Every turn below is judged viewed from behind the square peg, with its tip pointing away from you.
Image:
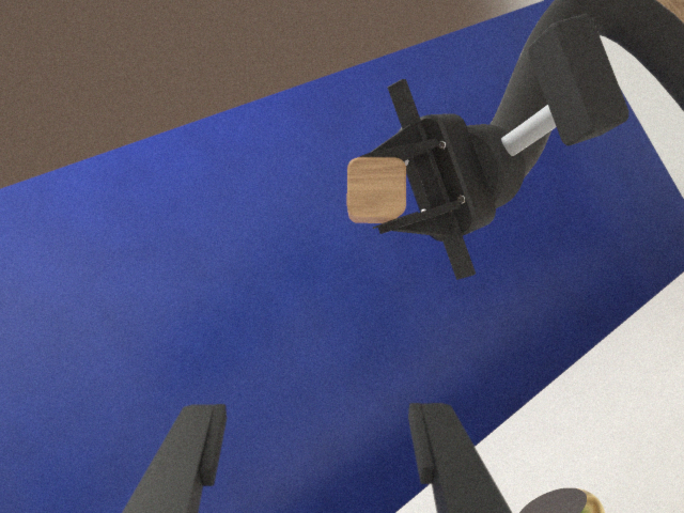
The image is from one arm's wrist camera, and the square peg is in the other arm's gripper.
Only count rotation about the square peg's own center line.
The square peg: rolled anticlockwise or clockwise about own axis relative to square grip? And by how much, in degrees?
20° anticlockwise
